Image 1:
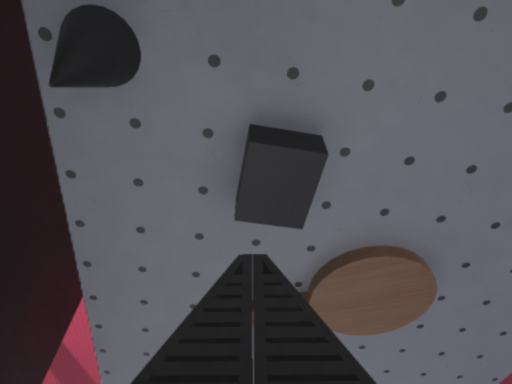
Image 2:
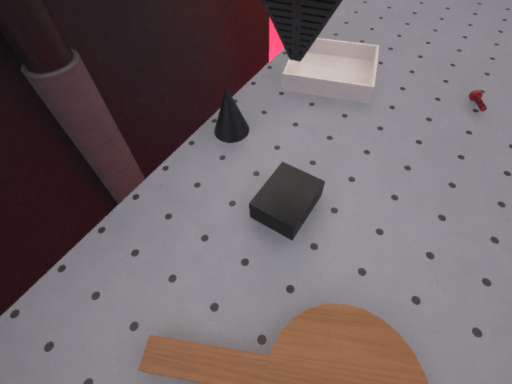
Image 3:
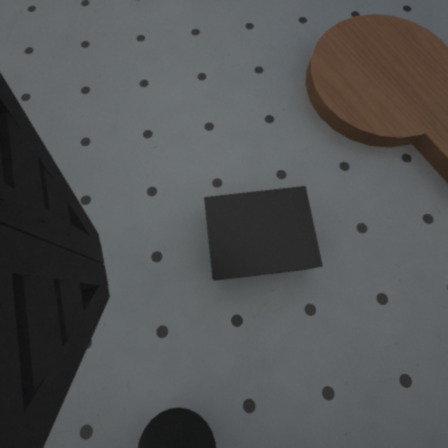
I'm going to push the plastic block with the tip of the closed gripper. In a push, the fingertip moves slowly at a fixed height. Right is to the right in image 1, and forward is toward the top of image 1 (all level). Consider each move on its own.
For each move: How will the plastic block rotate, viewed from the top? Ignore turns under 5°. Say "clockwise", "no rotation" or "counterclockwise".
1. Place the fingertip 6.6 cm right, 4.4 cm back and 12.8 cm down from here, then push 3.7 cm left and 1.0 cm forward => counterclockwise
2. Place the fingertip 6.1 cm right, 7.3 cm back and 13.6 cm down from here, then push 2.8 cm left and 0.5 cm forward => clockwise
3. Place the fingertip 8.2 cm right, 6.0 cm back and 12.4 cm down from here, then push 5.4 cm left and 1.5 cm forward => counterclockwise
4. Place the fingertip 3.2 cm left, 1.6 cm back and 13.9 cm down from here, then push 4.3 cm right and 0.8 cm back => clockwise
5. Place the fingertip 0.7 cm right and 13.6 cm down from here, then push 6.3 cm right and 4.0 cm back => clockwise
